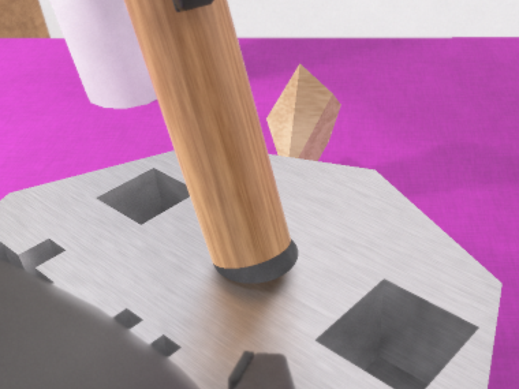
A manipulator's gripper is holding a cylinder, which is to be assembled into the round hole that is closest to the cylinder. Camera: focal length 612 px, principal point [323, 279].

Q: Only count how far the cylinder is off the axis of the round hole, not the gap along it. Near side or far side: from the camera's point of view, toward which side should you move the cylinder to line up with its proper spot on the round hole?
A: Far side

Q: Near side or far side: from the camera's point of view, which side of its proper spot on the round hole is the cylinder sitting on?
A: Near side

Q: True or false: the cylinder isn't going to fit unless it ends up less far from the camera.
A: False

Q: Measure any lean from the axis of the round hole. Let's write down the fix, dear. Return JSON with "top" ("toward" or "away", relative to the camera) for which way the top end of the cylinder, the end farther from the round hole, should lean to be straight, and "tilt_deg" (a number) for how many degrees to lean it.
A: {"top": "toward", "tilt_deg": 16}

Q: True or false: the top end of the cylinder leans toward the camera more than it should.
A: False

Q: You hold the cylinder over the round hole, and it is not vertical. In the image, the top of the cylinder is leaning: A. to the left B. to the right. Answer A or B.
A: A

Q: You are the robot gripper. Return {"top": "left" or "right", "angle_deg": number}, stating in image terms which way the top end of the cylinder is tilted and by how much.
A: {"top": "left", "angle_deg": 9}

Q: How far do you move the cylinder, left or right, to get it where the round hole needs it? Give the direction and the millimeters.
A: 1.4 mm right
